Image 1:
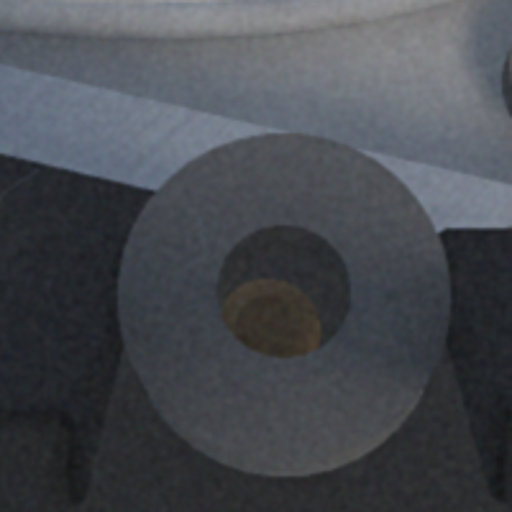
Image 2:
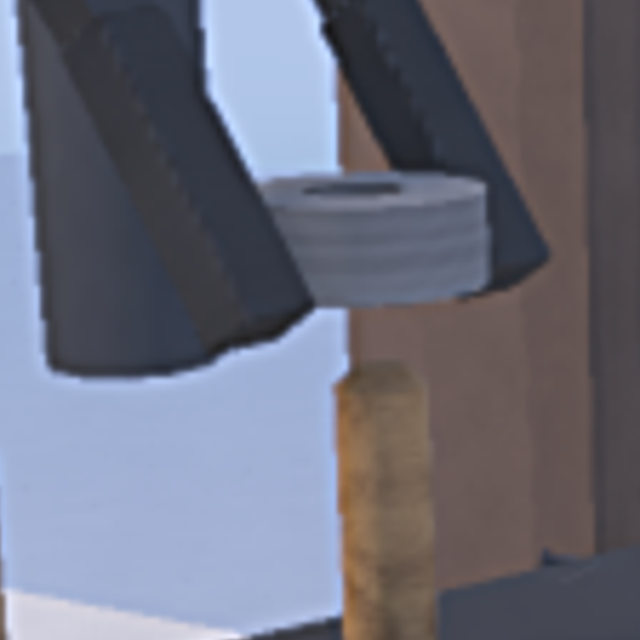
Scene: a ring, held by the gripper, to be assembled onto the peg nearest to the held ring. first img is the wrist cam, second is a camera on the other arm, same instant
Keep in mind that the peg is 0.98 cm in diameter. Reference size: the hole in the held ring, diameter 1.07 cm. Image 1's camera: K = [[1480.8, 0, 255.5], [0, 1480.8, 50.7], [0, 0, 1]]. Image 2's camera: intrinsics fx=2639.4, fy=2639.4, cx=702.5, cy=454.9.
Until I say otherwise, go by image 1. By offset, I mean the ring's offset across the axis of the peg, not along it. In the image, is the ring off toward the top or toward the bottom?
Bottom

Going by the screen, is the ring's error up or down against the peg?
The error is down on the screen.

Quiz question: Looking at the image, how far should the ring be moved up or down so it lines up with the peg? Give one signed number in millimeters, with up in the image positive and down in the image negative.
+1.0 mm

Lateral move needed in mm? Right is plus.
-1.4 mm

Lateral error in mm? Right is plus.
1.4 mm

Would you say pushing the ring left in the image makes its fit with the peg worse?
No
